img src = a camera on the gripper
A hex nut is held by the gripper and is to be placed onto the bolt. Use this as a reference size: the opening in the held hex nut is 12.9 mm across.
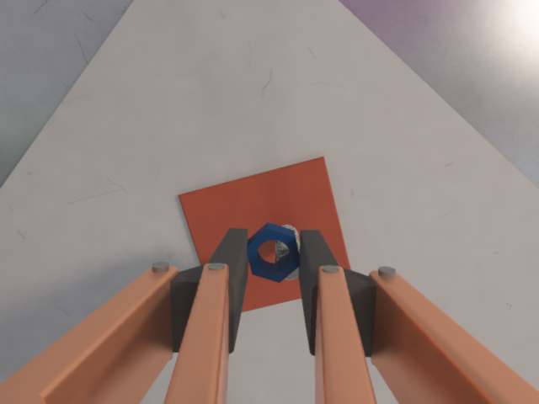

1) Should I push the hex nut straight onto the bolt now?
Not yet. Shift the hex nut 6.2 mm right and 8.5 mm away from the camera. Then slide it straight on.
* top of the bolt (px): [289, 266]
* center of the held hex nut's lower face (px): [273, 247]
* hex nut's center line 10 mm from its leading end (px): [273, 256]
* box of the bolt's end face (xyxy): [275, 253, 303, 279]
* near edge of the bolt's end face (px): [289, 253]
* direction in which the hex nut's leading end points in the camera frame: [0.02, -0.21, 0.98]
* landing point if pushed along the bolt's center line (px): [273, 247]
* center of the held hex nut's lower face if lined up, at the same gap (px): [289, 267]
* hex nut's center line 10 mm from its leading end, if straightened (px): [273, 256]
